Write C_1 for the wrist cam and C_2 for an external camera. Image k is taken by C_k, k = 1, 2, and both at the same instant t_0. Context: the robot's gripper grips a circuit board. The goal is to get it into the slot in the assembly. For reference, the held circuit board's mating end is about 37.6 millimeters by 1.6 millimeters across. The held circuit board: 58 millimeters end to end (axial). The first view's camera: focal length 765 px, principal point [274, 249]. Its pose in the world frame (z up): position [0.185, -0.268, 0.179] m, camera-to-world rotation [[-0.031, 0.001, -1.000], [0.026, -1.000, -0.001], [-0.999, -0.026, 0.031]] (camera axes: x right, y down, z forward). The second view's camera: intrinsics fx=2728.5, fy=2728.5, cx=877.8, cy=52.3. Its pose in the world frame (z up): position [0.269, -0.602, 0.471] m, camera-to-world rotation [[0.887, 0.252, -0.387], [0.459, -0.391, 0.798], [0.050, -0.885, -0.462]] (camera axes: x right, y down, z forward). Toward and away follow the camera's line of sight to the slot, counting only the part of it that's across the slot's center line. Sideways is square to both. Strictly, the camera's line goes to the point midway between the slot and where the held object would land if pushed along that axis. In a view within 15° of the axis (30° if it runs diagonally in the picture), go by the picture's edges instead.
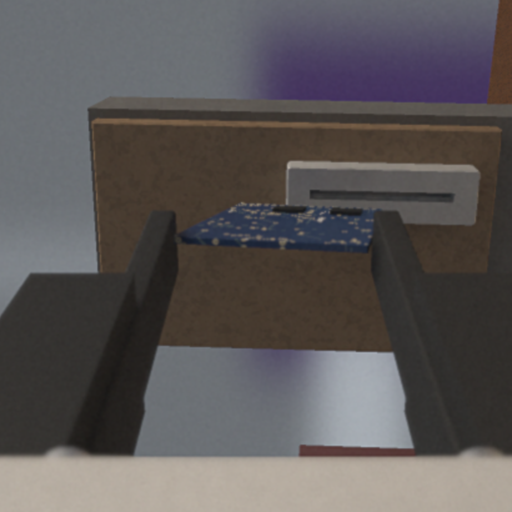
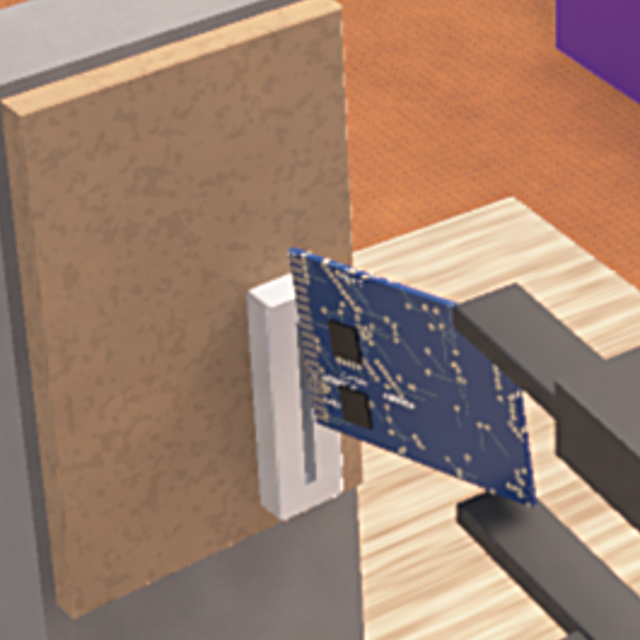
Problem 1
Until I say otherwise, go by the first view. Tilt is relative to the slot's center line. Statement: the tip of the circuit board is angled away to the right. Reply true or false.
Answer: true

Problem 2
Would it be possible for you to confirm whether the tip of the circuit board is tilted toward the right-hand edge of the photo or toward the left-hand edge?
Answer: It is tilted toward the right-hand edge.

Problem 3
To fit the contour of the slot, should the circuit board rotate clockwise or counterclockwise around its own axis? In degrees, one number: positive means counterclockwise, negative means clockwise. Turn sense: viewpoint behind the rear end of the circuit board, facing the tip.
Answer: -1

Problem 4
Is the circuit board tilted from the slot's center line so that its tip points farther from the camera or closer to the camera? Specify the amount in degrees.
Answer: 10 degrees farther

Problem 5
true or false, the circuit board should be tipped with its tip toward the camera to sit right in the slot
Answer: true
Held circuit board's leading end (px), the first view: [309, 208]
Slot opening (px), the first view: [381, 196]
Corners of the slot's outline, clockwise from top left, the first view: [309, 189], [455, 193], [454, 202], [309, 199]
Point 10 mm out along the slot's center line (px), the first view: [385, 206]
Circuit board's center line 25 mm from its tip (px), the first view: [295, 221]
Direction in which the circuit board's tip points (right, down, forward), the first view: [0.18, -0.17, 0.97]
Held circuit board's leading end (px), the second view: [304, 336]
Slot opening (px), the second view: [306, 403]
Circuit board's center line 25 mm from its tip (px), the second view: [394, 369]
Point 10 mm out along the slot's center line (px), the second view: [335, 425]
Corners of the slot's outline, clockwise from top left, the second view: [296, 322], [307, 318], [316, 480], [305, 485]
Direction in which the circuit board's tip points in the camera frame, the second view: [-0.79, -0.18, 0.58]
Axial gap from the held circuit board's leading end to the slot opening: 4.7 mm
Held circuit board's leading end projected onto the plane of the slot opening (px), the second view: [290, 325]
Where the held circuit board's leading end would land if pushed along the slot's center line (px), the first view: [309, 204]

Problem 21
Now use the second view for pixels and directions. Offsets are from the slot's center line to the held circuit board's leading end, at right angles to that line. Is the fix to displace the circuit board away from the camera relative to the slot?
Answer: Yes

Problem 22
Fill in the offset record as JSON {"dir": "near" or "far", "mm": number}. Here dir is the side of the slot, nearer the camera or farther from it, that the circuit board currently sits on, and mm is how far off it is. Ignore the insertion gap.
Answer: {"dir": "near", "mm": 16.7}

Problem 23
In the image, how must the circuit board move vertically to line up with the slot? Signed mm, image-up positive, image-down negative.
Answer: -9.8 mm
